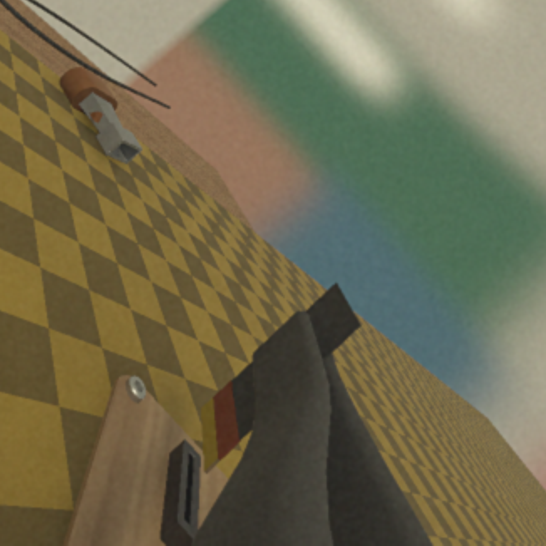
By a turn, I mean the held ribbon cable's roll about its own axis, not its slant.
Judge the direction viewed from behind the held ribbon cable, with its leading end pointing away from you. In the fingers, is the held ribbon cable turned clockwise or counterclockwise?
Counterclockwise
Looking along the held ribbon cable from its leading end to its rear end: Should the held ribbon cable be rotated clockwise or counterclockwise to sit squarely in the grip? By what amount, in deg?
6° counterclockwise
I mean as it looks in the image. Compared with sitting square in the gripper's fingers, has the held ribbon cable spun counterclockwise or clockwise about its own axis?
Counterclockwise
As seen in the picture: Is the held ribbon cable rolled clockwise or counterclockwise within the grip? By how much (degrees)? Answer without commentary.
6° counterclockwise
